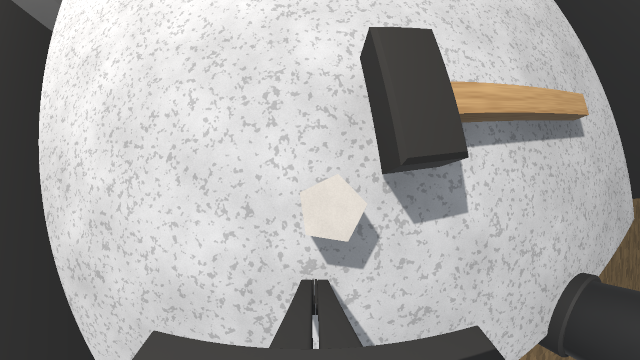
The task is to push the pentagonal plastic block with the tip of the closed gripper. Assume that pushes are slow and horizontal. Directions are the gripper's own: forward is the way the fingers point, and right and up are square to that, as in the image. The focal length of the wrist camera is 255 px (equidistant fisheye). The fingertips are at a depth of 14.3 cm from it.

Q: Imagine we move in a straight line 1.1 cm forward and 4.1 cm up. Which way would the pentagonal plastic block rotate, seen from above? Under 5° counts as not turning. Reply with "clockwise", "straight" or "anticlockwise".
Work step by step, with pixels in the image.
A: The push goes from (314, 284) to (313, 214).
In the image, it goes mostly up.
The center of mass is at (330, 209).
The push's line passes left of the center of mass.
Pushing up, left of the center of mass, turns it clockwise.
Answer: clockwise
